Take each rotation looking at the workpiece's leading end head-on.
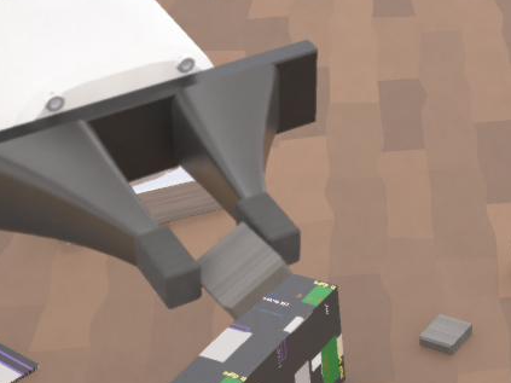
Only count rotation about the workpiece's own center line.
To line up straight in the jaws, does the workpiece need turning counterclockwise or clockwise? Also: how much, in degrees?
Clockwise, 25 deg
